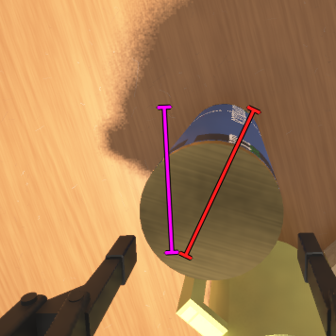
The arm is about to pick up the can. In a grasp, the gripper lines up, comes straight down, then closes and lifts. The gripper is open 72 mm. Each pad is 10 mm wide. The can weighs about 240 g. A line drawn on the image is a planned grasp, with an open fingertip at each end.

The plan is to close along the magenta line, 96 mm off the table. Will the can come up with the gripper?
No
